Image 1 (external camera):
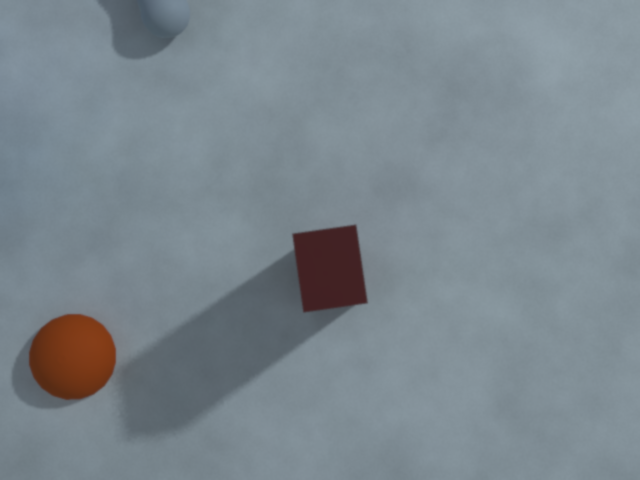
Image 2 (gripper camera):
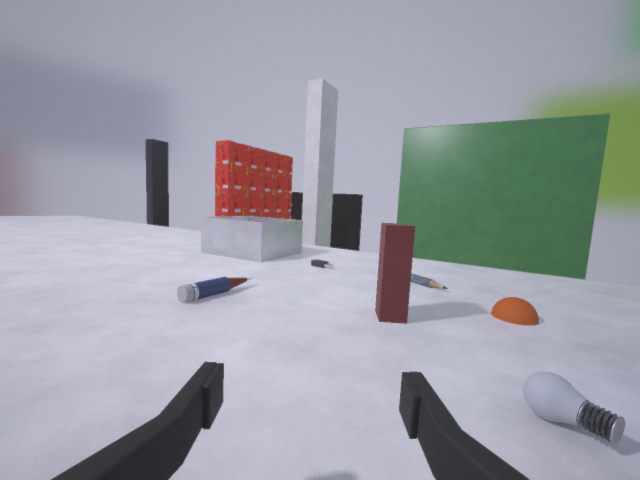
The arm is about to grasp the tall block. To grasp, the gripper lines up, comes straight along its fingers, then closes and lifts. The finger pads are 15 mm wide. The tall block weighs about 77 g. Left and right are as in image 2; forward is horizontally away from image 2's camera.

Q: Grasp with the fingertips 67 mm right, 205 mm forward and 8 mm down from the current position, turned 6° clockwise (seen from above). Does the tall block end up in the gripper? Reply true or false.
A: true
